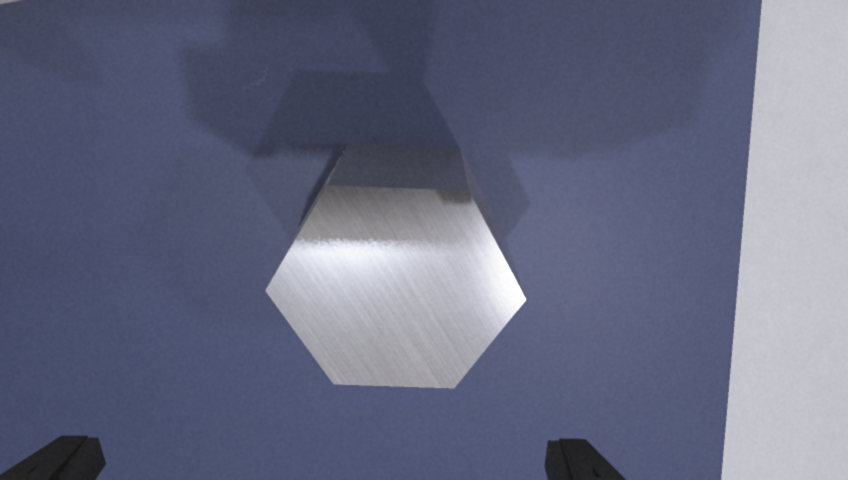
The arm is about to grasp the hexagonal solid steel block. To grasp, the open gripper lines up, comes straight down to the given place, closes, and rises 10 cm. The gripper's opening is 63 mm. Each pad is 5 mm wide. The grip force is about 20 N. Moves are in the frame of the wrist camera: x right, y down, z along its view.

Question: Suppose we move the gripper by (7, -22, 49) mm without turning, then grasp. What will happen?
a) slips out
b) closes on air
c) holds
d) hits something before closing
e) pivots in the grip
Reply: c

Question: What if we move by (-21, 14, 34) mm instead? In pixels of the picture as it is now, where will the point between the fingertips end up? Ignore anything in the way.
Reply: (248, 457)

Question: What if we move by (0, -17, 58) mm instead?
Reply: (366, 294)

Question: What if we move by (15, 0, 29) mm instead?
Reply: (426, 394)

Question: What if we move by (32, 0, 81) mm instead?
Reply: (486, 345)

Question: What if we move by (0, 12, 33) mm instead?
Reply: (353, 451)
